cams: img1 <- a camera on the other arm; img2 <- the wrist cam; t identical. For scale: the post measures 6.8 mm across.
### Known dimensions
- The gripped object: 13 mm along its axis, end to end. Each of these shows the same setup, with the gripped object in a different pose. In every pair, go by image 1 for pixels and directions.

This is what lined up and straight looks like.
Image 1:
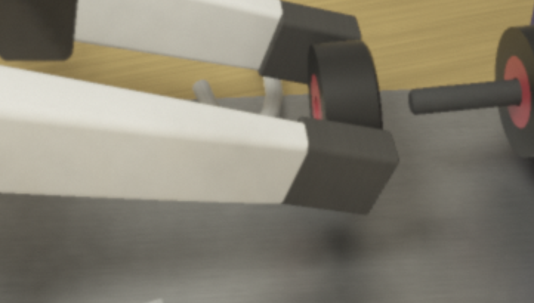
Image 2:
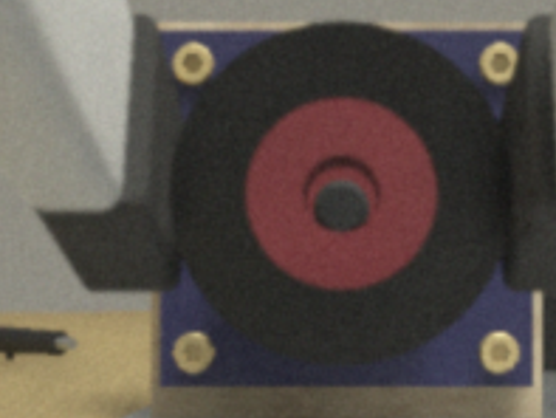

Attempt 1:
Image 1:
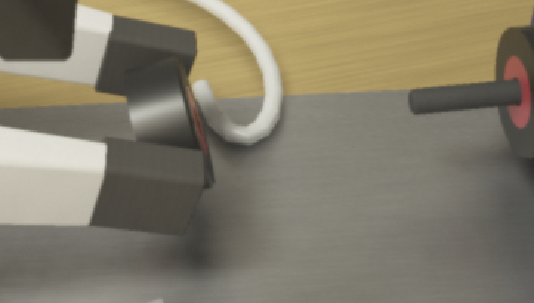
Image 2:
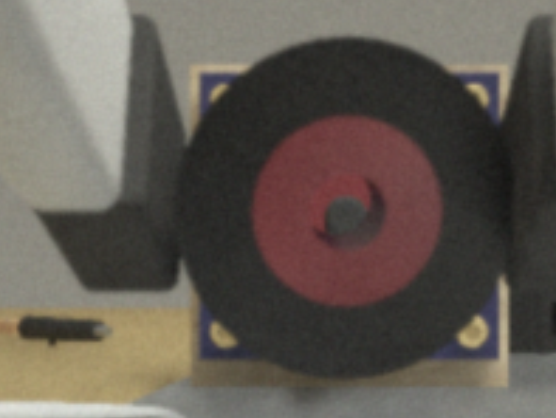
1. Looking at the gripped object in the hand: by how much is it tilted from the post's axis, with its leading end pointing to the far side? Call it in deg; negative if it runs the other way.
-2.4
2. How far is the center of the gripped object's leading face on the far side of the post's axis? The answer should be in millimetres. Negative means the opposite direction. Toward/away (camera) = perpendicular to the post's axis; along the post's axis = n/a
+1.5
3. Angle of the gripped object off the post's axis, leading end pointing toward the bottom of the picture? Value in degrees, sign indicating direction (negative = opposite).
-10.5
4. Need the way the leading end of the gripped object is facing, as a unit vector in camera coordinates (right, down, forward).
[0.96, -0.27, 0.08]
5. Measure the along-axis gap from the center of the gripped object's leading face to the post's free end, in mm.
54.1 mm

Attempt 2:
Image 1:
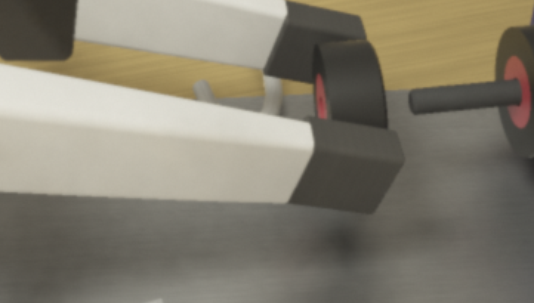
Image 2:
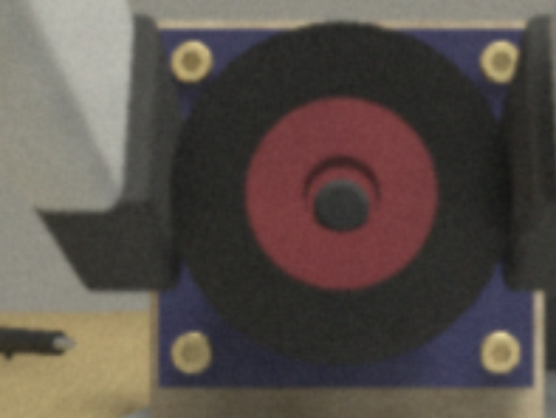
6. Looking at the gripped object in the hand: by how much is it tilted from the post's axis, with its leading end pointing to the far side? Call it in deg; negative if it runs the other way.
0.0
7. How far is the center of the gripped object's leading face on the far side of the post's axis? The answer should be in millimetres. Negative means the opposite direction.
0.0
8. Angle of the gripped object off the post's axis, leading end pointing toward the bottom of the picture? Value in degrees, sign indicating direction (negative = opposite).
0.0
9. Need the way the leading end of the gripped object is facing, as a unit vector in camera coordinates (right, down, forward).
[0.99, -0.09, 0.11]
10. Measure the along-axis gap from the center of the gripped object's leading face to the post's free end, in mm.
9.4 mm

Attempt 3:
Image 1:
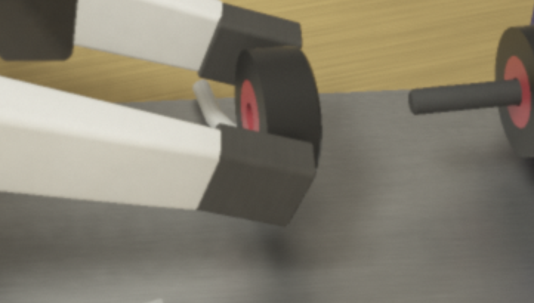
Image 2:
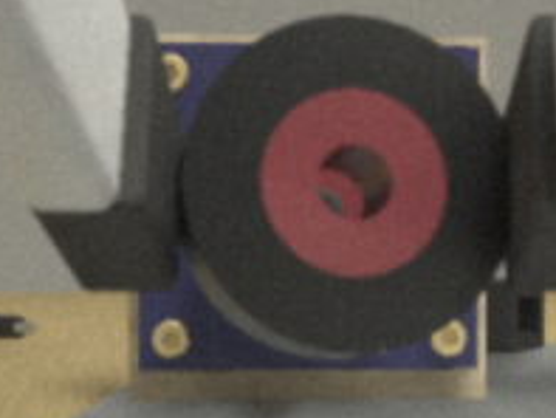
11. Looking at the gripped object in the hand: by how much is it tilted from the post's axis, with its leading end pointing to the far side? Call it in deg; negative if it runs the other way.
+10.5
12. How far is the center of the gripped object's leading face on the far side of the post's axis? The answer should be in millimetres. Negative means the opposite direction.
+0.2
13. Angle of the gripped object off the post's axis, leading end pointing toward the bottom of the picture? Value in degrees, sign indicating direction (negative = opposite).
-0.4
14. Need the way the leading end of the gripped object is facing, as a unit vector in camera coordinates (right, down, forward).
[0.95, -0.08, 0.29]
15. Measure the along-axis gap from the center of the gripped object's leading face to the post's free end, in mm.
27.9 mm

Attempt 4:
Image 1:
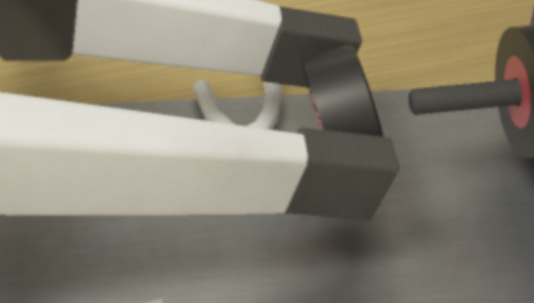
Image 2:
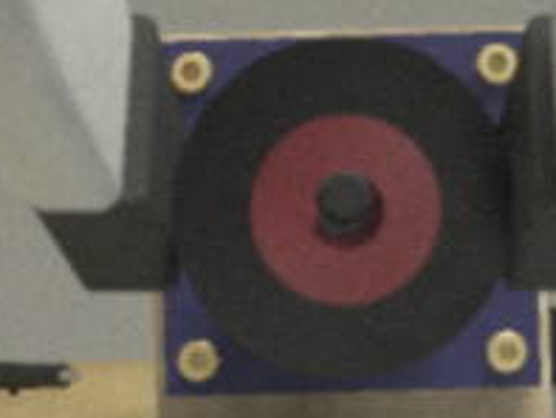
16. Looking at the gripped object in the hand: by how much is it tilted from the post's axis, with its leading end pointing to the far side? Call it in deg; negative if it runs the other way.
-5.1
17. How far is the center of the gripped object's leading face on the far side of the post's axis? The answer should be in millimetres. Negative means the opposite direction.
+1.7
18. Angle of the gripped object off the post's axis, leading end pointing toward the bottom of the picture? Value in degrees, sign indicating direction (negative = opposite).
-10.9
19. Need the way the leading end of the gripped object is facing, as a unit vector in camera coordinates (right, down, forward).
[0.96, -0.28, 0.03]
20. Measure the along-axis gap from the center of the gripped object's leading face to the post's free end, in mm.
10.3 mm
